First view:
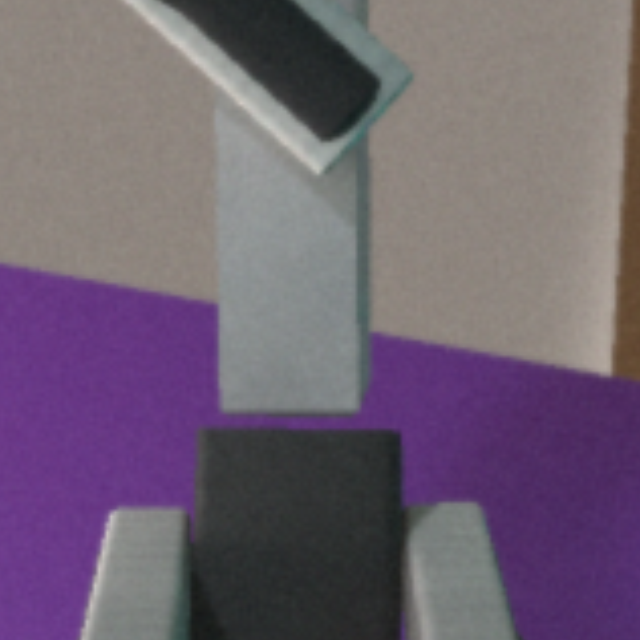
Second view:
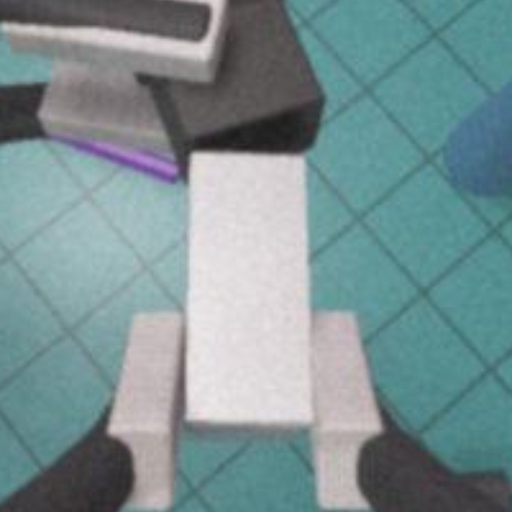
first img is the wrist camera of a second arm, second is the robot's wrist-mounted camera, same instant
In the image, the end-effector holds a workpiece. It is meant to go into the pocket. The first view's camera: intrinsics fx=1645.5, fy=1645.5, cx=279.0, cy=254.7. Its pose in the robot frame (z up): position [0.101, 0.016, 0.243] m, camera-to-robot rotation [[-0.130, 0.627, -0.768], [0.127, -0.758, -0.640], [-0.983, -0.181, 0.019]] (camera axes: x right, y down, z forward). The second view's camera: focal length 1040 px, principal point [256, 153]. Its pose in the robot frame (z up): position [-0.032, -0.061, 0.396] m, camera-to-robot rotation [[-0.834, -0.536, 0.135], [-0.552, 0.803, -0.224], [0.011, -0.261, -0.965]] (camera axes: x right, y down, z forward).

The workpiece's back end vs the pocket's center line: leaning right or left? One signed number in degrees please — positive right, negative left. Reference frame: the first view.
-2
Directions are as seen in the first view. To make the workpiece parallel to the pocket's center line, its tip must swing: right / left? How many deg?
2 deg left
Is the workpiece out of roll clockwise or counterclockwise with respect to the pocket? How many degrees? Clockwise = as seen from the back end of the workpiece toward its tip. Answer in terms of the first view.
2 deg clockwise
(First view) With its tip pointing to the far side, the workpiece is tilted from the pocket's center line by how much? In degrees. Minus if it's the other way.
20
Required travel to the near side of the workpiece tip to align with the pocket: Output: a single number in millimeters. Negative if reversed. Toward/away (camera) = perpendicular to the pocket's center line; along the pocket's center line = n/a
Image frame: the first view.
-2.9
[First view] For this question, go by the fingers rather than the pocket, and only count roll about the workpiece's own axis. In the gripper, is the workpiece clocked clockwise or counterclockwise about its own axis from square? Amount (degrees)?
5 deg clockwise
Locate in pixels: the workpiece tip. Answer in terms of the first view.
[299, 400]
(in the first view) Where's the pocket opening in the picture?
[305, 445]
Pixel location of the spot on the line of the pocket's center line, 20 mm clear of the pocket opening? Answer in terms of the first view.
[310, 243]
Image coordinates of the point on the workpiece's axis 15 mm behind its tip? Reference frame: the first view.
[297, 242]
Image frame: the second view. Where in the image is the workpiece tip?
[244, 169]
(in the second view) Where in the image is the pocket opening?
[253, 143]
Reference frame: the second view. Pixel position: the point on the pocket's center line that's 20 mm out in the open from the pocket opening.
[300, 258]
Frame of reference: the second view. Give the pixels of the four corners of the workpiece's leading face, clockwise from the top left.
[195, 151], [299, 155], [289, 186], [192, 183]
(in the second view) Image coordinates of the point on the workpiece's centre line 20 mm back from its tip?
[245, 294]
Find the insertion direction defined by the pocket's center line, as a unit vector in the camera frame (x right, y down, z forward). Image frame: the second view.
[-0.35, -0.85, 0.39]
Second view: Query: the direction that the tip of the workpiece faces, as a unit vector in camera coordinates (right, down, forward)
[-0.01, -0.90, 0.44]
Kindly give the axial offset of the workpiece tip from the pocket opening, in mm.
3.9
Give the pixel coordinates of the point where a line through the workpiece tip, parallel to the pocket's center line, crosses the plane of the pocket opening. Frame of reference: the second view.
[235, 148]
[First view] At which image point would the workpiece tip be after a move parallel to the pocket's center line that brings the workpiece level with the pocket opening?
[298, 441]
